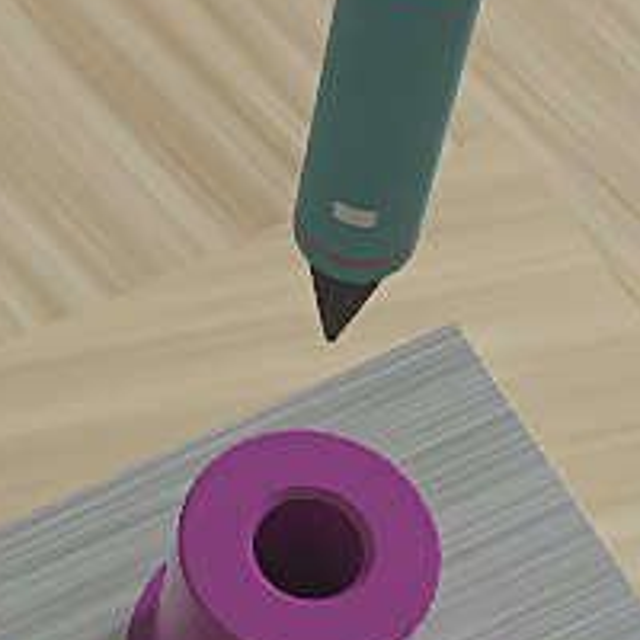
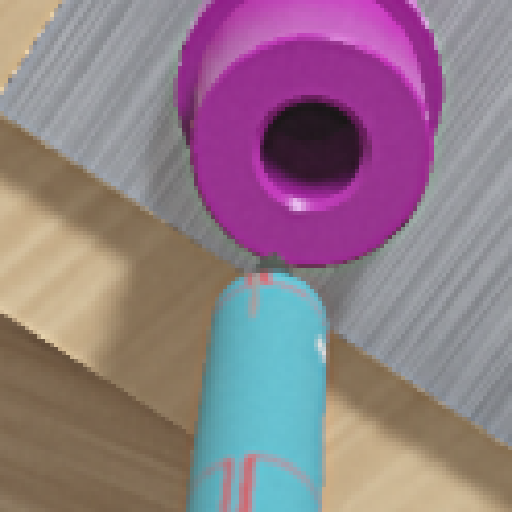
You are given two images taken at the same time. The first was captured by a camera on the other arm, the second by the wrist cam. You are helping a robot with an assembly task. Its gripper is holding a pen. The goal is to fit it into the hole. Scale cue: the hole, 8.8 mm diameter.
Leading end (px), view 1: (330, 337)
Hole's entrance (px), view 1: (309, 544)
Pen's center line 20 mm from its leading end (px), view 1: (363, 195)
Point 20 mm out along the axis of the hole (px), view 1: (347, 429)
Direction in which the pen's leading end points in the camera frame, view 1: [0.01, 0.51, 0.86]
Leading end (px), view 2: (274, 257)
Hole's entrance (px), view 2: (311, 153)
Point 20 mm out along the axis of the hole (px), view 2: (314, 216)
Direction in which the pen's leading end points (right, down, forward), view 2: [0.08, -0.35, 0.93]
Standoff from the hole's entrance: 31.4 mm
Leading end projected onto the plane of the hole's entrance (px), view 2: (275, 154)
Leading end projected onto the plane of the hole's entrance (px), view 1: (273, 527)

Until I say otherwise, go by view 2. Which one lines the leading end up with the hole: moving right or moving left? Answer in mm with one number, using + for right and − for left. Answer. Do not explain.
3.1

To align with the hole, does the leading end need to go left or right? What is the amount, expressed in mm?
3.1 mm right

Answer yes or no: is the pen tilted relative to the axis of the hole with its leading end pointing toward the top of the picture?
Yes

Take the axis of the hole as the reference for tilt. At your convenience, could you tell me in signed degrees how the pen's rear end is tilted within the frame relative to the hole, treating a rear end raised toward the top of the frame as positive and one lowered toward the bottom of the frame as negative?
-2.1°
